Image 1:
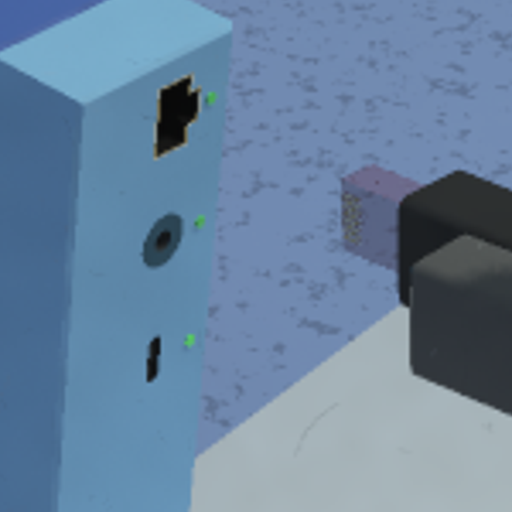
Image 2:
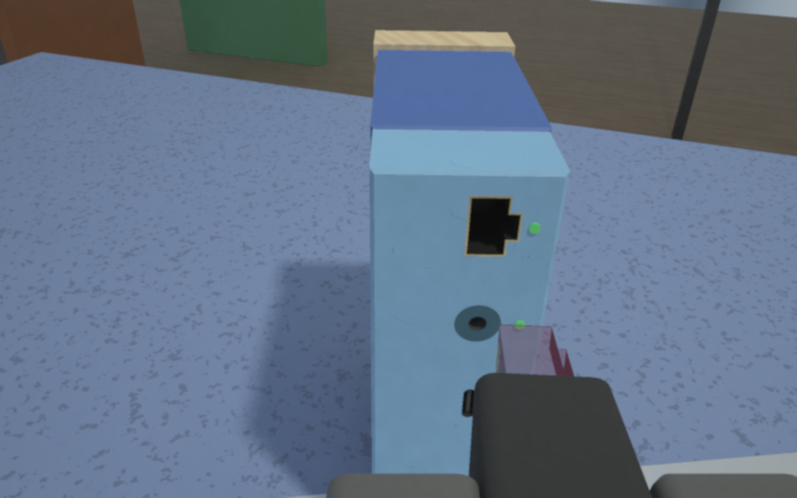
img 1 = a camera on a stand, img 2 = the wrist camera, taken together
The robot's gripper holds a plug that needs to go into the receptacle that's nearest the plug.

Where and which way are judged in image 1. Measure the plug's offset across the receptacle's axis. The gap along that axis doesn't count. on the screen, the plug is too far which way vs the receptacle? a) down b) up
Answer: b
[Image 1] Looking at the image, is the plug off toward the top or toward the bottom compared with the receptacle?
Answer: It's off toward the top of the image.
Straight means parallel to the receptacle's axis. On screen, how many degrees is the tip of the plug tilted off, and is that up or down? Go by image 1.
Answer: 4°, down
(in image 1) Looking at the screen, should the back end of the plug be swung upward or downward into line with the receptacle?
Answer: downward
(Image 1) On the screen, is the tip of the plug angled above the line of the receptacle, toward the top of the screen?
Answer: No
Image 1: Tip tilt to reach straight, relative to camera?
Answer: 9° toward the camera.
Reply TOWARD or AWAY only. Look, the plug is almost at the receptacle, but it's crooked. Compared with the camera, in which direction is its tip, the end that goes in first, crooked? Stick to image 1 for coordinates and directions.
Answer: AWAY
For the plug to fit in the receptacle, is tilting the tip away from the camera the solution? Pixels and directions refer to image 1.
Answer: No
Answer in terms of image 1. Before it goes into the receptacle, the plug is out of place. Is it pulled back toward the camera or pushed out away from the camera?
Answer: Pulled back
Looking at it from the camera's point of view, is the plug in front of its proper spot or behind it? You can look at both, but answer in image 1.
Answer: front
